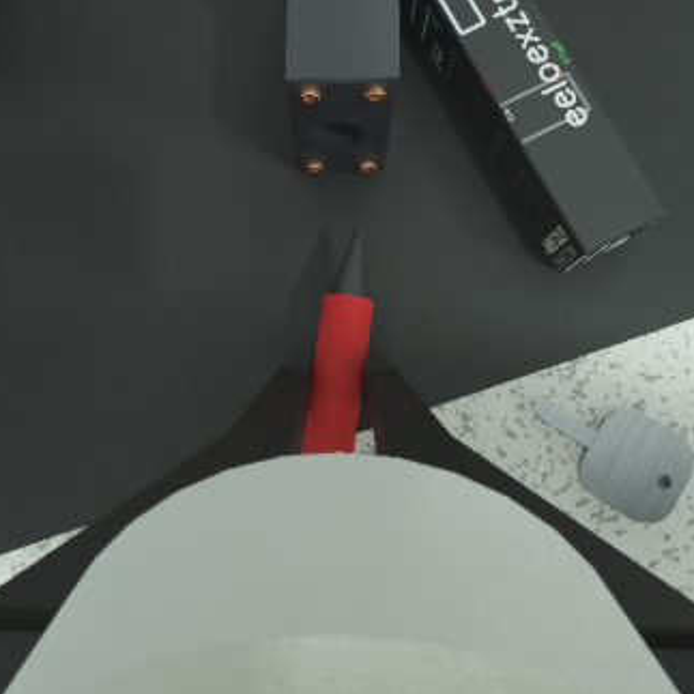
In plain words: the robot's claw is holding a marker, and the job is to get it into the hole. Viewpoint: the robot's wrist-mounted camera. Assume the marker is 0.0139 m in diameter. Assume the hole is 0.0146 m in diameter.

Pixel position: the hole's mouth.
(339, 135)
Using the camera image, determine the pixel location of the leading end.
(358, 228)
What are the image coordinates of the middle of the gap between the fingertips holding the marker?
(337, 376)
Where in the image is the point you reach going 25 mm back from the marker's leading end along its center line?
(346, 314)
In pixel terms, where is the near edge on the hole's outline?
(339, 123)
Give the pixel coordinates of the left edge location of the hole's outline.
(313, 135)
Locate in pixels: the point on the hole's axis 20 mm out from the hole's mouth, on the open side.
(339, 203)
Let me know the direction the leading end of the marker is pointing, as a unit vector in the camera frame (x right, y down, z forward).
[0.15, -0.98, 0.16]
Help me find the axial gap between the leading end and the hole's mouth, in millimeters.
24.2
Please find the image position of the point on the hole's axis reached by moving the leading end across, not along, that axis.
(339, 218)
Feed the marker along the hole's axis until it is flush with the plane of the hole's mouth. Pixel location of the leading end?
(358, 148)
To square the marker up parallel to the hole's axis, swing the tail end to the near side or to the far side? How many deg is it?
0 degrees
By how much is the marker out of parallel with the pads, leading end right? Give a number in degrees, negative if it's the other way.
+8
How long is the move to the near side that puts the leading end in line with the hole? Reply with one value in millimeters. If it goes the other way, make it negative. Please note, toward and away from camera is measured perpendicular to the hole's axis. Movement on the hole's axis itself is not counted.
+9.0
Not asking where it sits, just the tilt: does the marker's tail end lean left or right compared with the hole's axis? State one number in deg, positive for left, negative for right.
+8
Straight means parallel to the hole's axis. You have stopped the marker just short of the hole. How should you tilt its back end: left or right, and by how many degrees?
Right, 8°
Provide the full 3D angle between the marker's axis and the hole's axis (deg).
8
